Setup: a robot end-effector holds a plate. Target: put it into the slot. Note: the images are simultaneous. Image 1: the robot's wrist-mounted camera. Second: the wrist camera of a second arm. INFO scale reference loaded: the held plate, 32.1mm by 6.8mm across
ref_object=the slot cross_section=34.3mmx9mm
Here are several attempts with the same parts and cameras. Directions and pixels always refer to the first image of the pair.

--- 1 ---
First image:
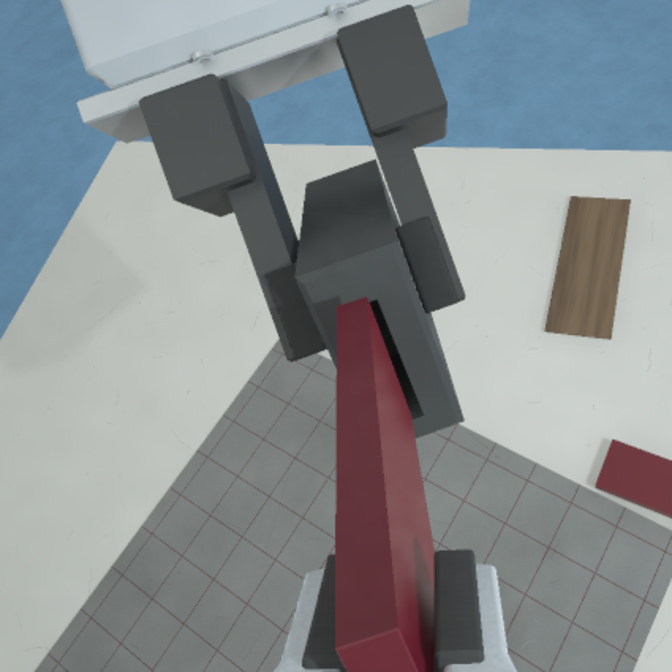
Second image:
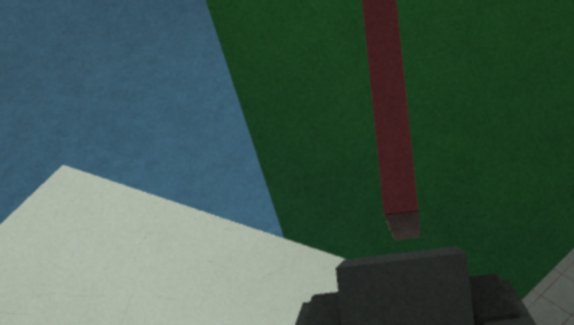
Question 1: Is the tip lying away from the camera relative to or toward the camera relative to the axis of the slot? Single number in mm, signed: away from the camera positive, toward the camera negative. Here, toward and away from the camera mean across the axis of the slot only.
-6

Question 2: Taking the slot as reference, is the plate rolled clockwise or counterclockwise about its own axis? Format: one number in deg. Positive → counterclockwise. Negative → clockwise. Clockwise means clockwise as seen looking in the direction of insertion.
-2

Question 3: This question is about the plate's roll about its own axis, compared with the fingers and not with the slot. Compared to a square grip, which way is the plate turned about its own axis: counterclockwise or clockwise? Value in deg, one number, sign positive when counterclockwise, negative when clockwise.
15

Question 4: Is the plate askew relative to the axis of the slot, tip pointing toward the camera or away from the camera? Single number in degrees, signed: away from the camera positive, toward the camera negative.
1
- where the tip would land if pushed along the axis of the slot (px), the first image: (373, 344)
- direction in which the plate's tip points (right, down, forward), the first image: [-0.15, -0.39, 0.91]
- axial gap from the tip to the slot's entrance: 9 mm

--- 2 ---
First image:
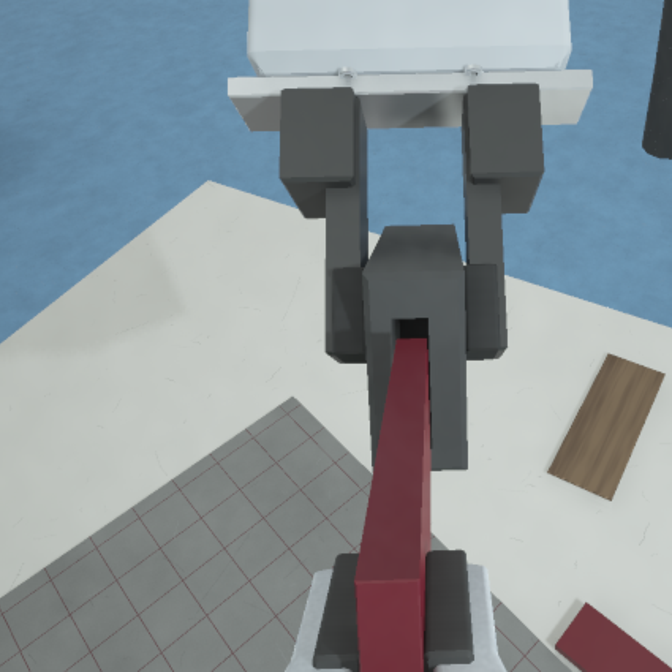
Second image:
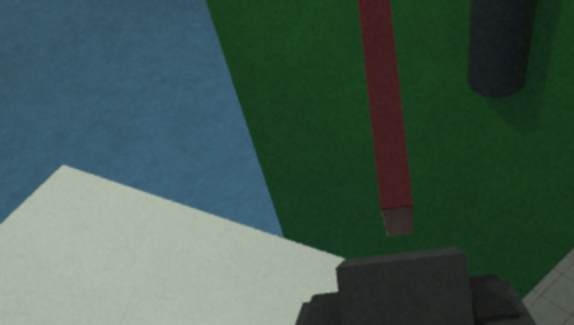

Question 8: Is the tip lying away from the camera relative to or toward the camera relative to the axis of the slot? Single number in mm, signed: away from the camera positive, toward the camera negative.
0

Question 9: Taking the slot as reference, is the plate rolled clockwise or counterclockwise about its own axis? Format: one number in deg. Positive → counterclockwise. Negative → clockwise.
0

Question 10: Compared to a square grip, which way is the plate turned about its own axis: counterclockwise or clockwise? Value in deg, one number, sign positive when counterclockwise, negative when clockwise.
0

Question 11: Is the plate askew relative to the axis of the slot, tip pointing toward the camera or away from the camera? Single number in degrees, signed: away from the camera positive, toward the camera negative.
0
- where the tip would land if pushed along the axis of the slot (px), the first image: (415, 387)
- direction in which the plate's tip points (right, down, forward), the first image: [-0.02, -0.23, 0.97]
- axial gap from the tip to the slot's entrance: 11 mm

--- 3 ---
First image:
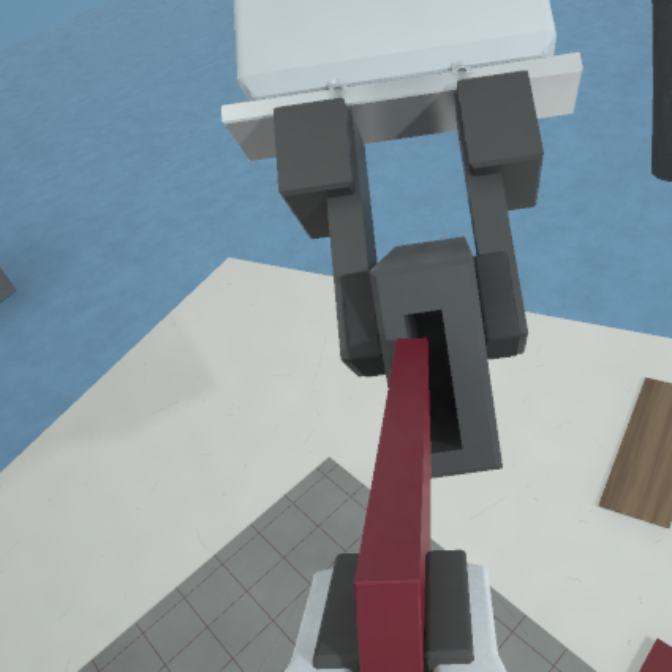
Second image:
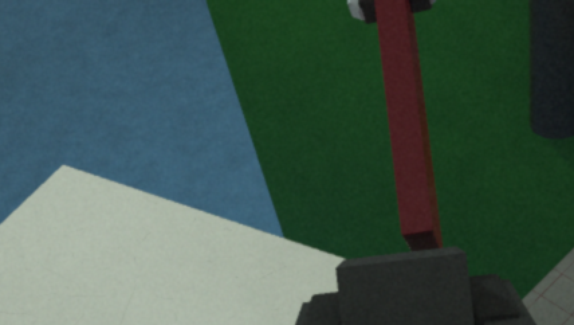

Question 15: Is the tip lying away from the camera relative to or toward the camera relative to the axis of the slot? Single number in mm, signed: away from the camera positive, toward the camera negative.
4

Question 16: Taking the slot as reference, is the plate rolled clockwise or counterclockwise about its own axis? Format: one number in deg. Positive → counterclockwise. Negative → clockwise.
-7

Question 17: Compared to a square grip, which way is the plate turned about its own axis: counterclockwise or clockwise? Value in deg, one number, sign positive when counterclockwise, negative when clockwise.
0

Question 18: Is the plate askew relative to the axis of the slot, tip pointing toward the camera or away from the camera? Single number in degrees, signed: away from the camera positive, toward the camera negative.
-5
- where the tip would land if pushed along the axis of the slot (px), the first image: (415, 399)
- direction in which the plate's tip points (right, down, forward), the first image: [-0.02, -0.23, 0.97]
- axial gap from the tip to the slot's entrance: 4 mm
